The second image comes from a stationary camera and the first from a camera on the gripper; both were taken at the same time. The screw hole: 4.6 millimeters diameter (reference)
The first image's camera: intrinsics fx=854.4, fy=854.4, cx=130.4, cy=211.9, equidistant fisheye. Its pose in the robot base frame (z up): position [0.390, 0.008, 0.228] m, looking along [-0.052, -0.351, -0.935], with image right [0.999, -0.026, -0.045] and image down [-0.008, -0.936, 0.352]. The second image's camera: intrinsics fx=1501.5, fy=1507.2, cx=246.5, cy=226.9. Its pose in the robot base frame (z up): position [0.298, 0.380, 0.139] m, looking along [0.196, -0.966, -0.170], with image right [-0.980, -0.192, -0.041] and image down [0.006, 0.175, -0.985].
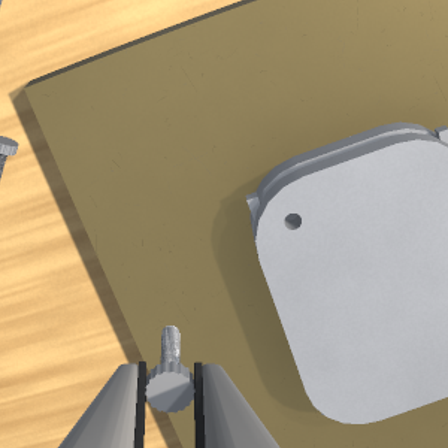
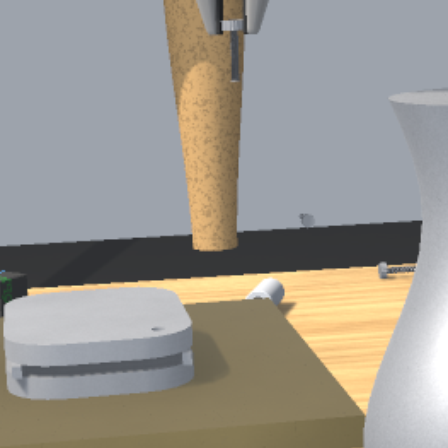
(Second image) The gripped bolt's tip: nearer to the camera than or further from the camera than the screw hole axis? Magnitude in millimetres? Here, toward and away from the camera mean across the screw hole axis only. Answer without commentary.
Nearer, 18 mm

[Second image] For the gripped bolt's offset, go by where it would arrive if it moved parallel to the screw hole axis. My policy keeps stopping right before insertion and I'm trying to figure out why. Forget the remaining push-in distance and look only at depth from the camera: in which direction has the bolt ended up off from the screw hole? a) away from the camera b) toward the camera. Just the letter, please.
b
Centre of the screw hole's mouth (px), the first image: (293, 221)
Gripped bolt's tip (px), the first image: (170, 332)
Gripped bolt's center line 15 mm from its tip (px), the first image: (170, 381)
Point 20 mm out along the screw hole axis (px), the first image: (304, 252)
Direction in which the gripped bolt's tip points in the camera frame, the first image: [0.05, -0.35, 0.93]
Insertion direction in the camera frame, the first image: [0.05, -0.35, 0.93]
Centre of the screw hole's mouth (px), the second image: (158, 329)
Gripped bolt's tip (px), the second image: (235, 81)
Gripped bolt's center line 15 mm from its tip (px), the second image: (233, 30)
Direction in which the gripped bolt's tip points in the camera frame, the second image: [0.04, 0.98, 0.17]
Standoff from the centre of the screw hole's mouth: 79 mm
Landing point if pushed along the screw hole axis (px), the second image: (246, 338)
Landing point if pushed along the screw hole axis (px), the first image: (171, 179)
